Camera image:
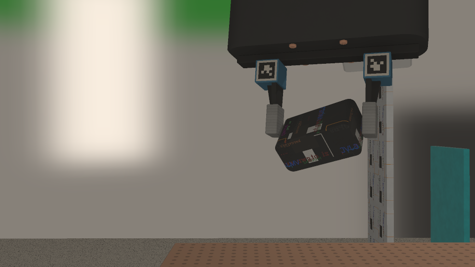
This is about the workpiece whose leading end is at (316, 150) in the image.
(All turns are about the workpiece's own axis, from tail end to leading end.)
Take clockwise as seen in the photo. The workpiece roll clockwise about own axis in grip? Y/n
No
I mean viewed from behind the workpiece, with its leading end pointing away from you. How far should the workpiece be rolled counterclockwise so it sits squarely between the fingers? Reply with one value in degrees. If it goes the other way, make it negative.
18.9
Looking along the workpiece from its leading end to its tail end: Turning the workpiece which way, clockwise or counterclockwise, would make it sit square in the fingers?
Clockwise
